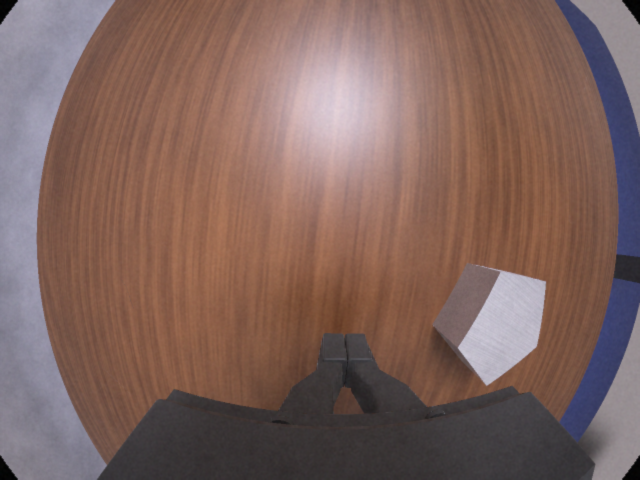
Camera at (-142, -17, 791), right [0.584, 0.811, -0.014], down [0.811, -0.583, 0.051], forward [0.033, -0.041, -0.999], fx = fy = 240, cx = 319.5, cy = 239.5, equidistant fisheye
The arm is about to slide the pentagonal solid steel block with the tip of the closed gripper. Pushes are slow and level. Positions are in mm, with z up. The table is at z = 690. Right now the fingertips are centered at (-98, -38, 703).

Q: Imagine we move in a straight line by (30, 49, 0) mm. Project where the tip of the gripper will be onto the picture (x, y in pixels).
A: (467, 327)

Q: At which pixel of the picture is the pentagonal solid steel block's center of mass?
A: (494, 320)

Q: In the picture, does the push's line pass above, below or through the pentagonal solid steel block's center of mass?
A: Through it

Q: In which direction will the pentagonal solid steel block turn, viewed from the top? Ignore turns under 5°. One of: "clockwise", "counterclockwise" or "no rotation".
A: no rotation

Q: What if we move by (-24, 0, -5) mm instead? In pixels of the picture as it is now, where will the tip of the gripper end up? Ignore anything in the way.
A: (309, 298)
